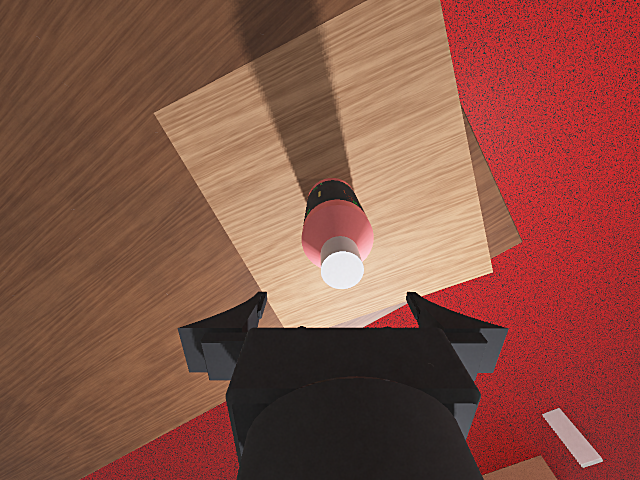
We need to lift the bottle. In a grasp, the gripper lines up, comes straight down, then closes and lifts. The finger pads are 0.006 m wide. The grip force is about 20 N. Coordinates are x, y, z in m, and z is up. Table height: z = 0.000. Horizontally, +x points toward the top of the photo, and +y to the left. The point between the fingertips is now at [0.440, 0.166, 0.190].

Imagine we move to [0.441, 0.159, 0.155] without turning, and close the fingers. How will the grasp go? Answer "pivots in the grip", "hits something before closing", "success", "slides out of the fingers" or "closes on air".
success

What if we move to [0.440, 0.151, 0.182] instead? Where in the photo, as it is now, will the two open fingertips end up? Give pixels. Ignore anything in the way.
[294, 287] and [426, 287]

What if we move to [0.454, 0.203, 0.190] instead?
[199, 275] and [343, 275]

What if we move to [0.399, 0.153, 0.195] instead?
[291, 354] and [420, 354]

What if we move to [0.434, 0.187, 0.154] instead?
[248, 272] and [361, 272]
